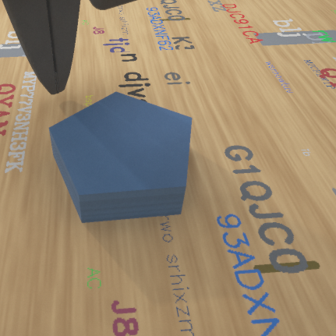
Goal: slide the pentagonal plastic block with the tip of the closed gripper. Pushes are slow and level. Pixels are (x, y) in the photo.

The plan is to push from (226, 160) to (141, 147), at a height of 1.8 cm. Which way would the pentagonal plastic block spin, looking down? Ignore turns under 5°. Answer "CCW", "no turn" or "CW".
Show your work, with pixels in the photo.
In the photo, it goes mostly left.
The center of mass is at (123, 153). Projected to the push's height, it's at (124, 145).
The push's line passes through the center of mass.
Pushing left, through the center of mass, slides it with almost no turn.
Answer: no turn
